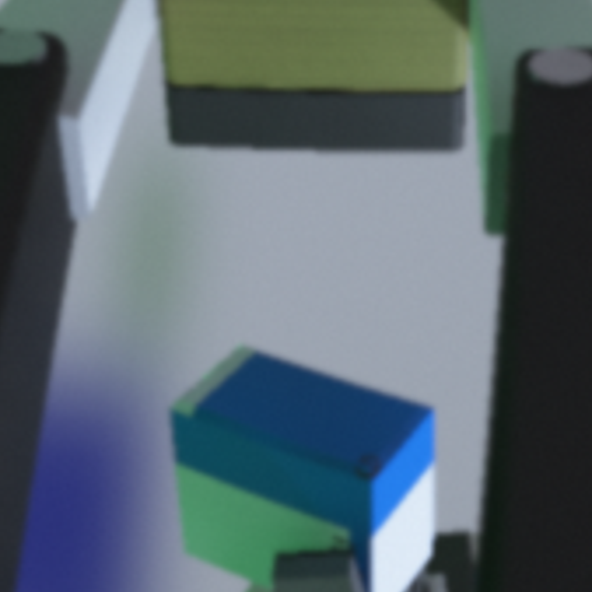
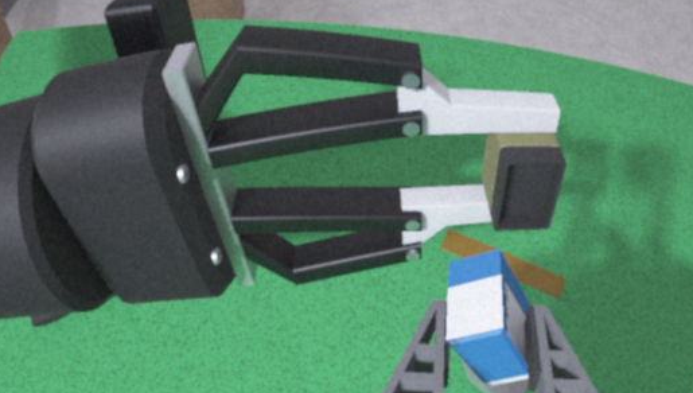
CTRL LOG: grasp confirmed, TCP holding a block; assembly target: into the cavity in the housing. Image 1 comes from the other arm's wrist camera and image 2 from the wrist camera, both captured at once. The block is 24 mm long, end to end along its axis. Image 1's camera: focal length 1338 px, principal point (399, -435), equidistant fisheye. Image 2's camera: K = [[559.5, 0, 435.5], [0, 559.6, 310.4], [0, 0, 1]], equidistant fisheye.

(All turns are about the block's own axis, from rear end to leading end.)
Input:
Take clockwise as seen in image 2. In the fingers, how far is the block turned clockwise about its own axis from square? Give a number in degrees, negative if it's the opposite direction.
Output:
-28
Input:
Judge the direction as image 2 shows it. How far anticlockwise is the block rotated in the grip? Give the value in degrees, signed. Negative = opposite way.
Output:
28
